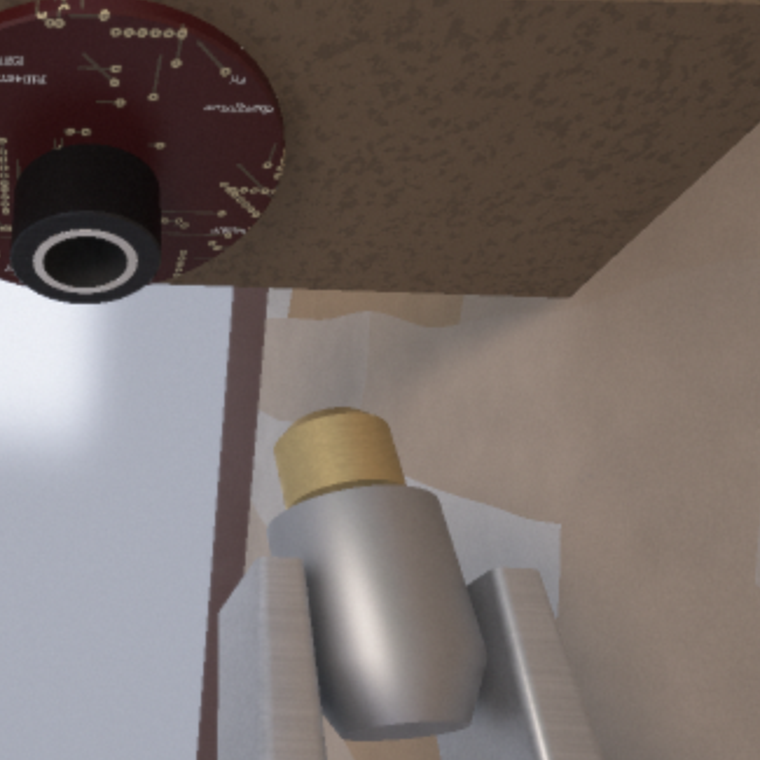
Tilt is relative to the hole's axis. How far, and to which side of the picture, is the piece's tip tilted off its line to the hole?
6° to the left
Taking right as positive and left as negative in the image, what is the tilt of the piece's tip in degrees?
-6°
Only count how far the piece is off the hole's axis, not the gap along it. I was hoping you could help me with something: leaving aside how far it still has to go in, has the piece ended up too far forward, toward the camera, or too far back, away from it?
forward
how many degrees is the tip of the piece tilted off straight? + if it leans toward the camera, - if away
-4°
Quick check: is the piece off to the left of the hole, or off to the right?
It's off to the right.
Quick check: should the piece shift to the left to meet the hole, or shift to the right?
It should shift to the left.
